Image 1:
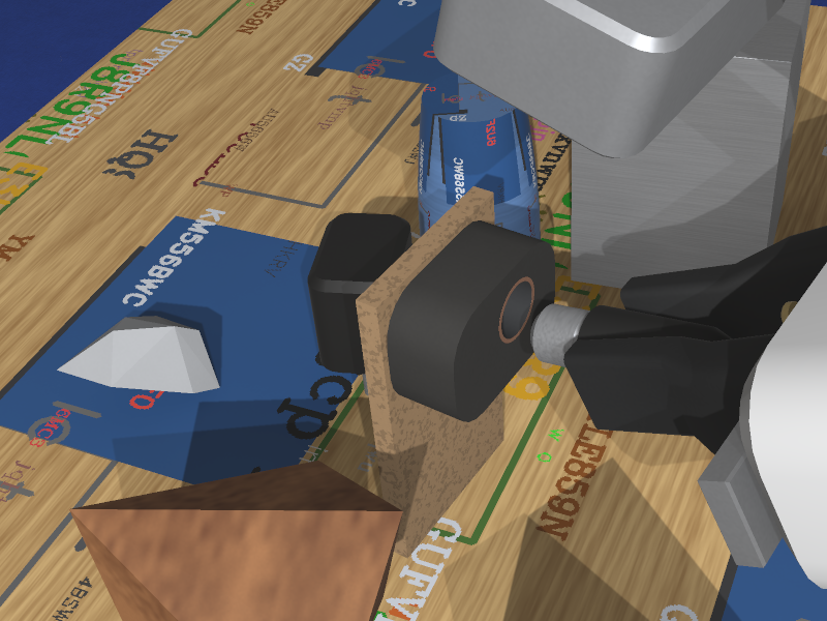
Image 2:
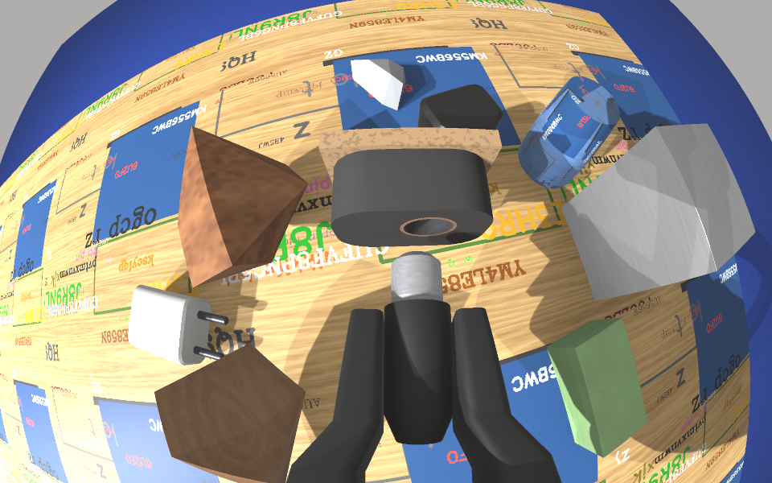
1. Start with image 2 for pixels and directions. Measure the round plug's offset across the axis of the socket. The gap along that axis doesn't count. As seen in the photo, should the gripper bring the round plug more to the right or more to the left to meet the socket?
It should bring it more to the right.

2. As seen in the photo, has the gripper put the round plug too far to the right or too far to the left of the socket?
It has put it too far to the left.

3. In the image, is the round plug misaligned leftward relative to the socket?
Yes

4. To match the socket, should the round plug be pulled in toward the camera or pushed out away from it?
Pushed out

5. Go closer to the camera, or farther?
Farther.

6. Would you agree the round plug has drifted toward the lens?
Yes

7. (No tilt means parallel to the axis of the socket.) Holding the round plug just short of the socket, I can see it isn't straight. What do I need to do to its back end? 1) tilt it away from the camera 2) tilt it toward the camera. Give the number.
1
